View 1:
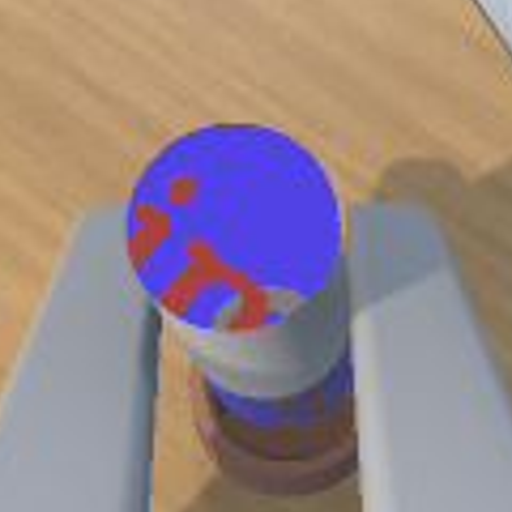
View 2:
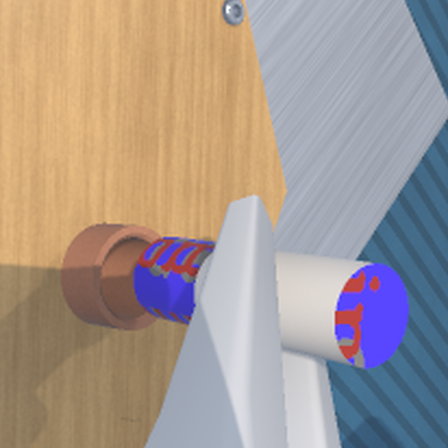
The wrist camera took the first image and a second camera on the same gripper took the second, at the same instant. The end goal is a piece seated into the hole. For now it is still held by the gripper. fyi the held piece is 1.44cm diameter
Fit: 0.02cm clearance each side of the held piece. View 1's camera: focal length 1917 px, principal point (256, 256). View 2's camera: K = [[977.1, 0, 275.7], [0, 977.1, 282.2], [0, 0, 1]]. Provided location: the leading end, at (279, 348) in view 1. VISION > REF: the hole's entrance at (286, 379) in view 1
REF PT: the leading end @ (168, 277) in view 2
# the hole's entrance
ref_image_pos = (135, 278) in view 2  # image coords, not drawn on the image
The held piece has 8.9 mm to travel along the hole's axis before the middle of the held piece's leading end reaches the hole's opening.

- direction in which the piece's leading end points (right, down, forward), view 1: [0.08, 0.21, 0.97]
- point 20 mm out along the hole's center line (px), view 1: (286, 316)
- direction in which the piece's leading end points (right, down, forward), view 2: [-0.65, -0.11, 0.75]
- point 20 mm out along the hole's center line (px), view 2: (213, 287)
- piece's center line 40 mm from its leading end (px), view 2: (326, 307)
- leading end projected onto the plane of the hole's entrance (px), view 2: (135, 274)
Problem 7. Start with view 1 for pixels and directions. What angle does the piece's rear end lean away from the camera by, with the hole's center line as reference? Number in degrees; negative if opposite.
-7
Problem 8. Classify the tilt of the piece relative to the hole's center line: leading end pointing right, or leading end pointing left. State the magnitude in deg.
right, 3 degrees
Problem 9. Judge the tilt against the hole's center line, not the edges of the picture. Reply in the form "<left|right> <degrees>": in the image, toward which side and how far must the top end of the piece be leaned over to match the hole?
right 3
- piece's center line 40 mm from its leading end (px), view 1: (243, 255)
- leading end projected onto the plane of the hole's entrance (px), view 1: (280, 374)
